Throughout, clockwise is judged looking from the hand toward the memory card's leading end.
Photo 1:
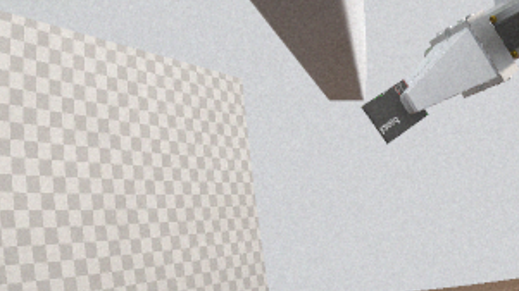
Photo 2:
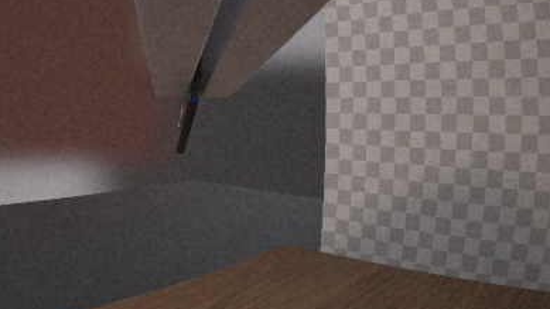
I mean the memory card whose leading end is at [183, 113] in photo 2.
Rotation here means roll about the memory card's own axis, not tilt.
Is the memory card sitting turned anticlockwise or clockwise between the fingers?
clockwise

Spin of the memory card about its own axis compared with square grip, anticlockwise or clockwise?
clockwise

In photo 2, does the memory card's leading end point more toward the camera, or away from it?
away
